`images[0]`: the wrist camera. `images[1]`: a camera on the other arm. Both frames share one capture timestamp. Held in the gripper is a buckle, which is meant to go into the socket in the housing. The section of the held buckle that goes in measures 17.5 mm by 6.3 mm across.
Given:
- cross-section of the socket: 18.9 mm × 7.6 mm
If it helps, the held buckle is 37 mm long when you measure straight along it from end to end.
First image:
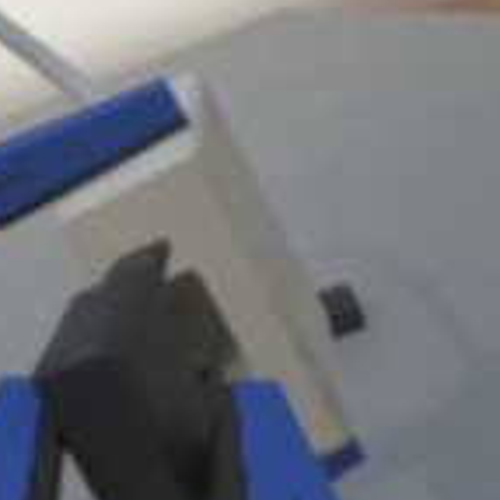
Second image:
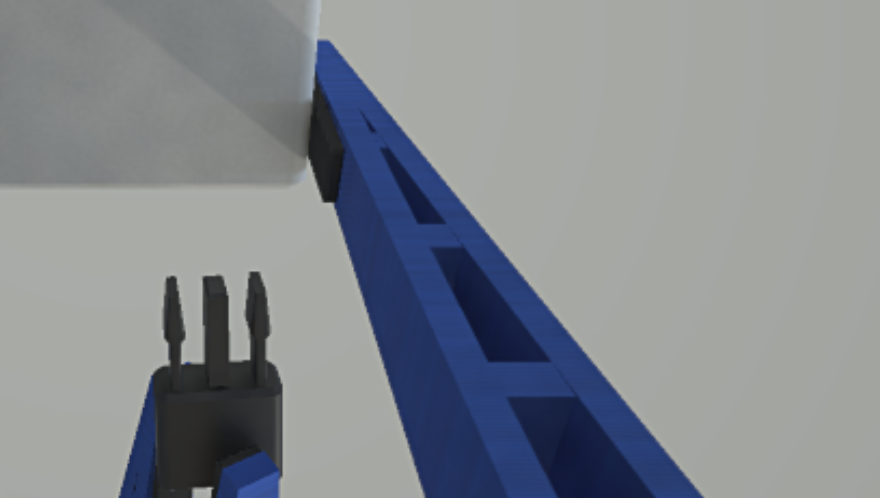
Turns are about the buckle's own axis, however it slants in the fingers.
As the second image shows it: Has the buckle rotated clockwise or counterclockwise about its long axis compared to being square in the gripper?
Clockwise
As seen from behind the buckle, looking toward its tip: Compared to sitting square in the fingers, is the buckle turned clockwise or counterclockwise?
Counterclockwise
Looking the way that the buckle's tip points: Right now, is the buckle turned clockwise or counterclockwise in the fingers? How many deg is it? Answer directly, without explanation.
Counterclockwise, 27 degrees
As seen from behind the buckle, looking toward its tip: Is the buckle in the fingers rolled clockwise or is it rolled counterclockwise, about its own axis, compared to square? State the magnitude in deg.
Counterclockwise, 27 degrees
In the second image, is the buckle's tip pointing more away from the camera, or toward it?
Toward
